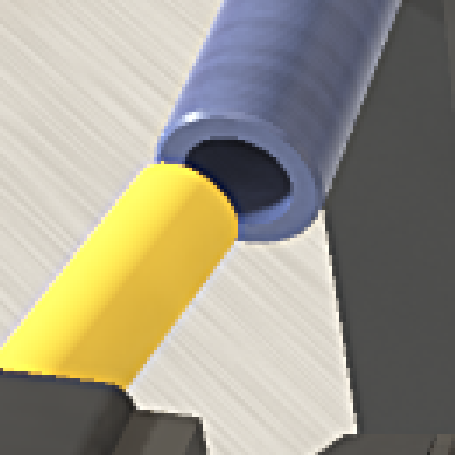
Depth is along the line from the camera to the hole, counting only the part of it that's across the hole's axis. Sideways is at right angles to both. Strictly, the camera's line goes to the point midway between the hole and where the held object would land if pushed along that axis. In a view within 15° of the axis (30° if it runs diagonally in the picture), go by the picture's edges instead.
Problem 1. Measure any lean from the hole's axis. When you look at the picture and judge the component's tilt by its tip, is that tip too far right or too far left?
The tip is too far right.
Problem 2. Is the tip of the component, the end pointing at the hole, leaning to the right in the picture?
Yes
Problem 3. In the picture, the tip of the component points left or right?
right
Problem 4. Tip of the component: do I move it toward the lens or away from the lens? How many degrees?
Away from the lens, 6°
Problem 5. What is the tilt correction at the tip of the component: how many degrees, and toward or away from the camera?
6° away from the camera
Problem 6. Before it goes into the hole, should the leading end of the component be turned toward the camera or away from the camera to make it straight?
away
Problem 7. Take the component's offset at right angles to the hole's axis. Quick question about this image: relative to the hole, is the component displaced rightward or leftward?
It's displaced leftward.
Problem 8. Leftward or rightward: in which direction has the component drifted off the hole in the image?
Leftward
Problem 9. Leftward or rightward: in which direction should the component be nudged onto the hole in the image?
Rightward
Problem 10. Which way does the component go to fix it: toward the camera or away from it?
Away from the camera, 2.3 mm.
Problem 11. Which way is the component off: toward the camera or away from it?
Toward the camera, 2.3 mm.
